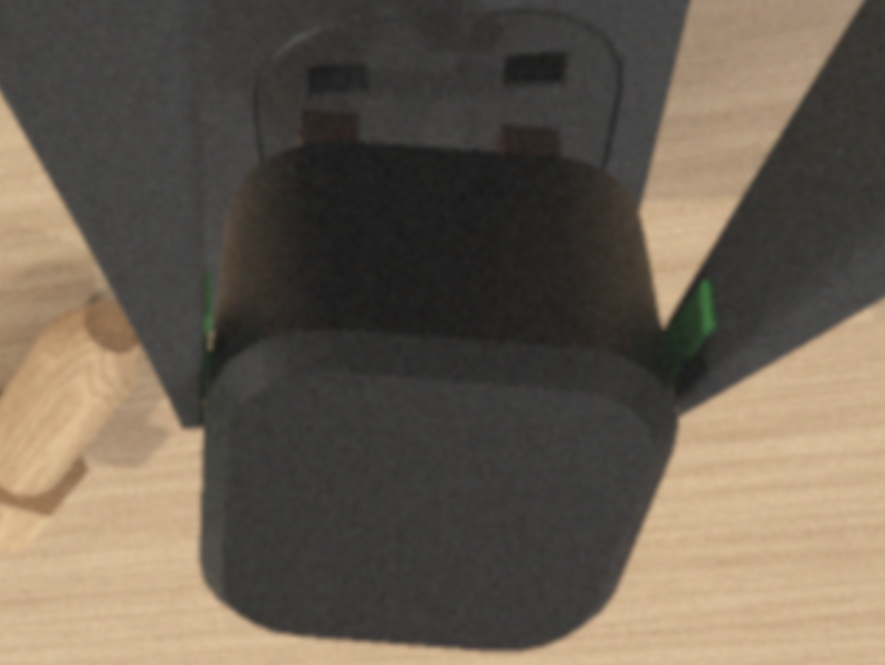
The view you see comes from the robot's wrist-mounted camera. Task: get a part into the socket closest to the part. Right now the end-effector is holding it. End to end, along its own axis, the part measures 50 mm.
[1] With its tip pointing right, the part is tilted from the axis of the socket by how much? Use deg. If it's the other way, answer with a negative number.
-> 0.1
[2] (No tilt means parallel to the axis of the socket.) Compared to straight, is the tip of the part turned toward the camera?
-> No
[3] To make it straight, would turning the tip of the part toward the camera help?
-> Yes
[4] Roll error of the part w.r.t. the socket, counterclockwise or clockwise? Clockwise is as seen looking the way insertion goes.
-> clockwise
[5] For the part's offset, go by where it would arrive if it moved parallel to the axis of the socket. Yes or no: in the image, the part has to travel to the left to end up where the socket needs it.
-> No
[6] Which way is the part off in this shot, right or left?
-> It's off to the left.
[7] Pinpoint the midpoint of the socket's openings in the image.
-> (433, 135)
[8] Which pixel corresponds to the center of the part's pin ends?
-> (415, 203)
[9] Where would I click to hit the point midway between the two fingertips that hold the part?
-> (413, 415)
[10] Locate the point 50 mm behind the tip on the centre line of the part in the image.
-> (422, 525)
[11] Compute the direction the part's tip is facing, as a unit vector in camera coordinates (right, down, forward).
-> [0.07, -0.78, 0.62]
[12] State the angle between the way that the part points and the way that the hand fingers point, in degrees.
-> 66.5°
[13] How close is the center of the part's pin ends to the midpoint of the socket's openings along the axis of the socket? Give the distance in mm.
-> 10 mm
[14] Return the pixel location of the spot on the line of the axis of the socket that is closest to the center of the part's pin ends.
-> (436, 203)
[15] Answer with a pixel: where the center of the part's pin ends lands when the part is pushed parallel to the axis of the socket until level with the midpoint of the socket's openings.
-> (413, 134)
